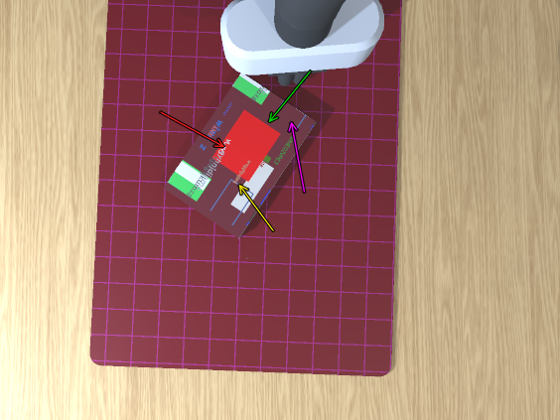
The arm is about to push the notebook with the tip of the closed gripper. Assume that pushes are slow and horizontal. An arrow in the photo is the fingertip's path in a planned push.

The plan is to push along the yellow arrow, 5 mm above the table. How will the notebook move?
It slides, and turns clockwise by about 20° (seen from above).

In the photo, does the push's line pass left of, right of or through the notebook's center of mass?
Left of it

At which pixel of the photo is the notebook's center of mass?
(240, 155)

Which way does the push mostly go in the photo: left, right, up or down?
up
